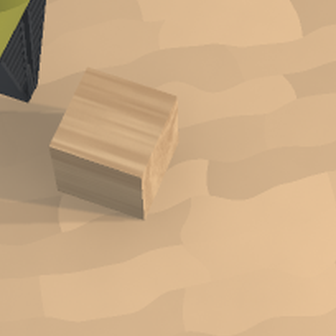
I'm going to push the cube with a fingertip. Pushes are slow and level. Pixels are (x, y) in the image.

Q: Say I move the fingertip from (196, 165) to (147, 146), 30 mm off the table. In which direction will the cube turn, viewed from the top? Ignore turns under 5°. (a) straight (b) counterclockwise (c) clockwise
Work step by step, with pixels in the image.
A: In the image, it goes mostly left.
The center of mass is at (116, 144). Projected to the push's height, it's at (115, 133).
The push's line passes through the center of mass.
Pushing left, through the center of mass, slides it with almost no turn.
Answer: a
